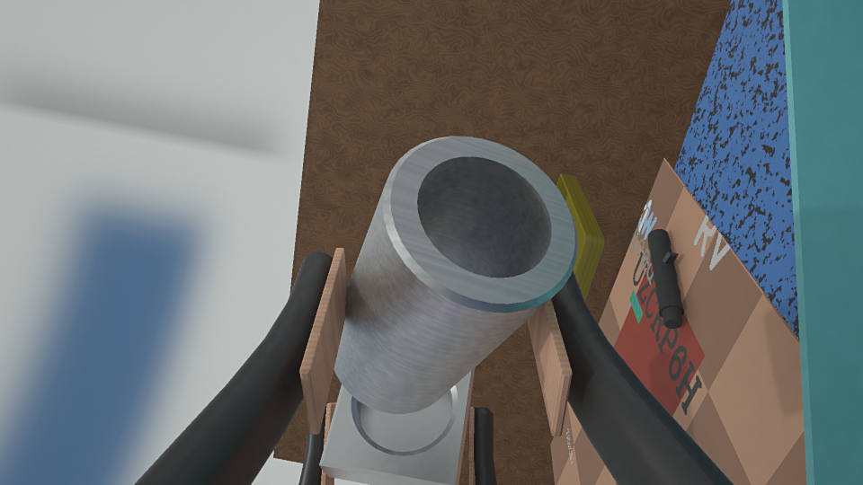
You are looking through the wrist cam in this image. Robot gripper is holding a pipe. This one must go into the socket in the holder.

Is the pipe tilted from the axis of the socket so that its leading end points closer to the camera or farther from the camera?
farther
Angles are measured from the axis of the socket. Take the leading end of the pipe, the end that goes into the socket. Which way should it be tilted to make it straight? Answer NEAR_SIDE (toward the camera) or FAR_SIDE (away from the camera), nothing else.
NEAR_SIDE
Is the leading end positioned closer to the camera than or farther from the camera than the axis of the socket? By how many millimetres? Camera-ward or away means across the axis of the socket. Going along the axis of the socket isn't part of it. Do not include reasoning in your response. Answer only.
9 mm closer
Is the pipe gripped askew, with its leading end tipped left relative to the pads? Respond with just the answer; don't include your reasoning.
yes
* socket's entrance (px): [404, 400]
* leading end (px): [396, 346]
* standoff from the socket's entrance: 68 mm
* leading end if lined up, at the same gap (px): [394, 317]
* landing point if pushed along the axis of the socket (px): [406, 423]
